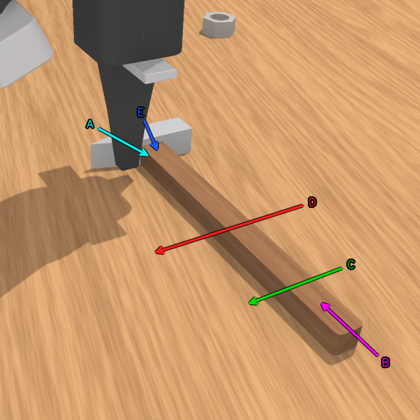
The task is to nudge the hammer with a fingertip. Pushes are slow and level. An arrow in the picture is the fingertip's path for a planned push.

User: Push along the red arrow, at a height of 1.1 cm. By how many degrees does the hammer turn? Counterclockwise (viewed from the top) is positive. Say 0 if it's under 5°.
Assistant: -33
